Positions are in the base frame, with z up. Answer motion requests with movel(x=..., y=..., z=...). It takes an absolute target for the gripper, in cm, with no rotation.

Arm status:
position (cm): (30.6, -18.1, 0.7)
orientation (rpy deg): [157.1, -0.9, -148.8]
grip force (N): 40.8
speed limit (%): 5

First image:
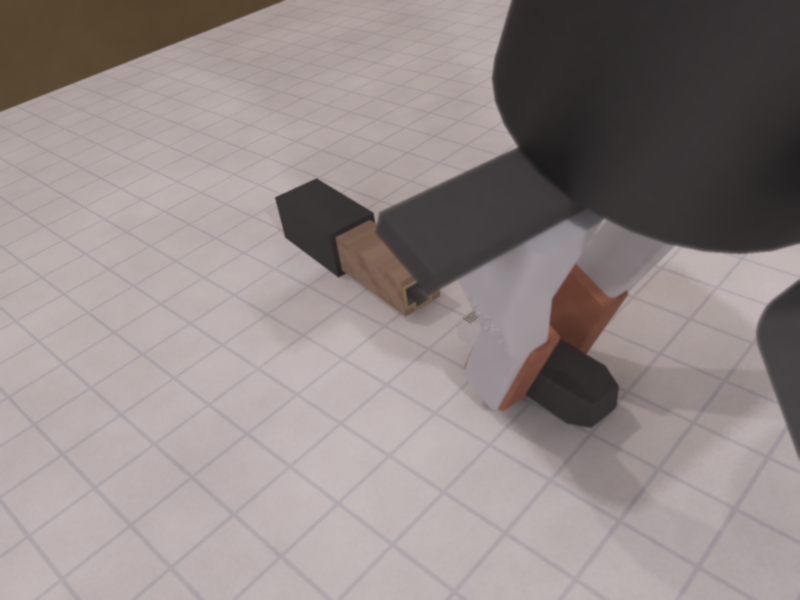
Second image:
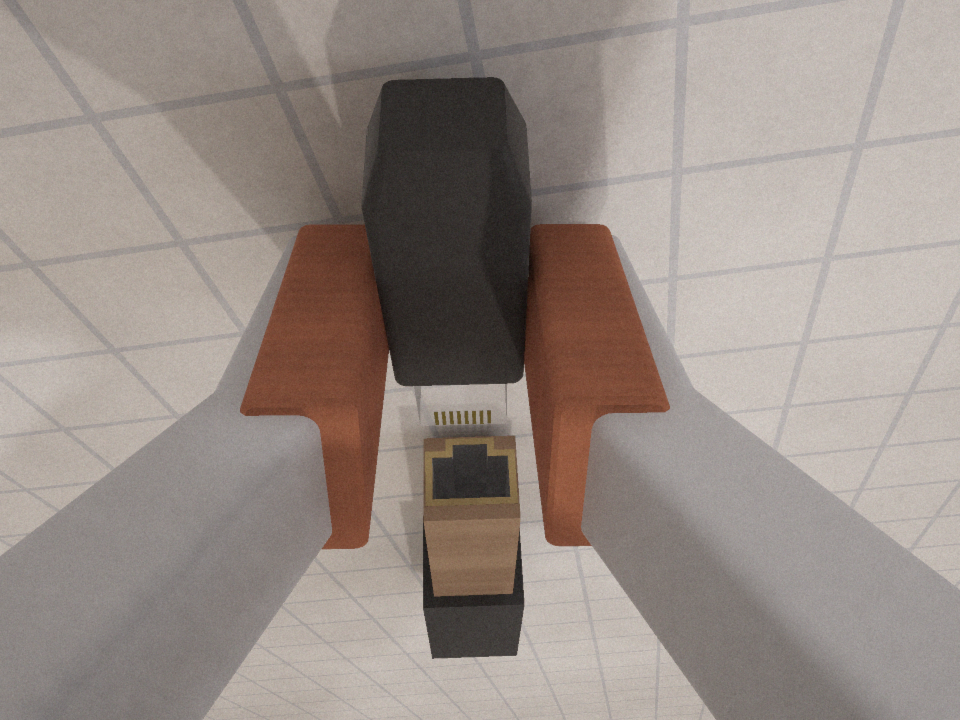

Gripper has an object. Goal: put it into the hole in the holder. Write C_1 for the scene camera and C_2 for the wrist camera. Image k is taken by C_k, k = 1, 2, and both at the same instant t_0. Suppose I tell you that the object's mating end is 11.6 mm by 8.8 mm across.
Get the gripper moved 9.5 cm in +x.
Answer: movel(x=40.1, y=-18.1, z=0.7)
